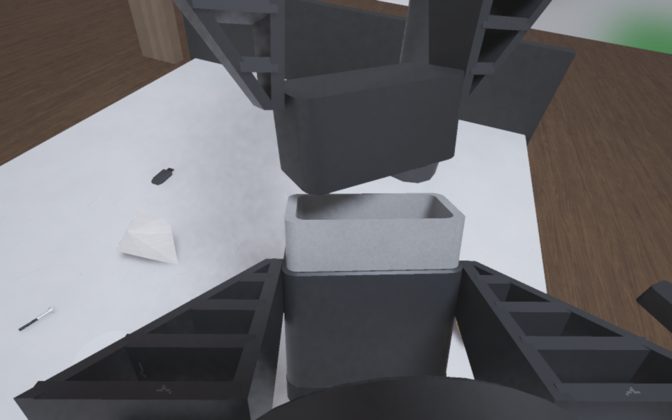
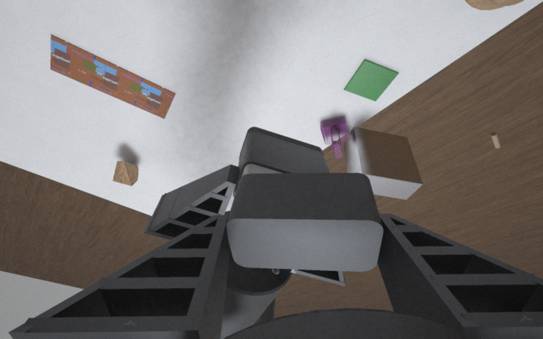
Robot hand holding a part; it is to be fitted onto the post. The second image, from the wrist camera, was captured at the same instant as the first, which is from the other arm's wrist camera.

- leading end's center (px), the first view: (368, 161)
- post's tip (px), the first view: (371, 205)
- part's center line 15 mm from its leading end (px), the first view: (368, 111)
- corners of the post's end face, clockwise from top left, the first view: (288, 193), (440, 192), (469, 220), (283, 222)
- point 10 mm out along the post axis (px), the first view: (372, 170)
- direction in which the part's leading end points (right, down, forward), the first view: [0.05, 0.87, 0.50]
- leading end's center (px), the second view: (303, 198)
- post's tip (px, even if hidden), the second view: (286, 211)
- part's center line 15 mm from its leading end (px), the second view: (302, 225)
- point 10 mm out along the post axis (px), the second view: (288, 225)
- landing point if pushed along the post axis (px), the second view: (300, 185)
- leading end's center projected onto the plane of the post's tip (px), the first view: (367, 189)

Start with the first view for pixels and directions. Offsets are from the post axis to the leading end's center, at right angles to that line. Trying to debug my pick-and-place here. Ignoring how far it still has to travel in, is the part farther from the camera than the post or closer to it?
Farther

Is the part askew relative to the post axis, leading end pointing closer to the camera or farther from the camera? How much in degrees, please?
9° farther

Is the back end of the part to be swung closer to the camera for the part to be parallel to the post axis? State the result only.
no

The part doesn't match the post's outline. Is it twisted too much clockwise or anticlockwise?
anticlockwise

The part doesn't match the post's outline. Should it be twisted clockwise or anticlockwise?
clockwise

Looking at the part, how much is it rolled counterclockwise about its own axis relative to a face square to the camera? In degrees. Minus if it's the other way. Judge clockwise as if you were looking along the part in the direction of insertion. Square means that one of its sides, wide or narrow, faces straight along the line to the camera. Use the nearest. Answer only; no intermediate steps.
+32

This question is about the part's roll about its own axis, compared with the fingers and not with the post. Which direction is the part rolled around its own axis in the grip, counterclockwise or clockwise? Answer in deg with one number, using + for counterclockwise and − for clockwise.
+5
